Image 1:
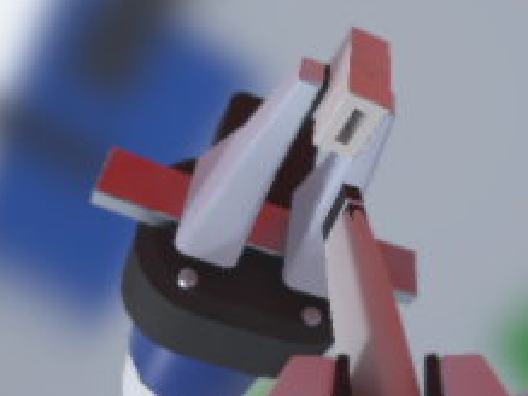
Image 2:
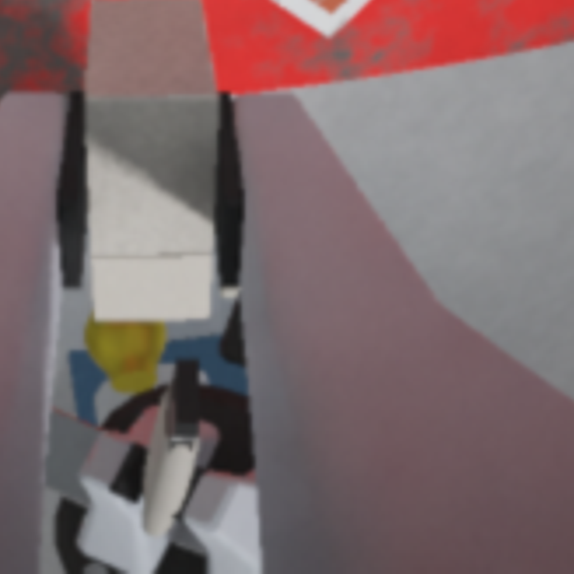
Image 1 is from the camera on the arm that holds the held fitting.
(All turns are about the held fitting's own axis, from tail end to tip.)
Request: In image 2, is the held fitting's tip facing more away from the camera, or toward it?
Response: Toward
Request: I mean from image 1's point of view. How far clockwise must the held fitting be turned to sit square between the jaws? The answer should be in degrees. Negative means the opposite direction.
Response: -26
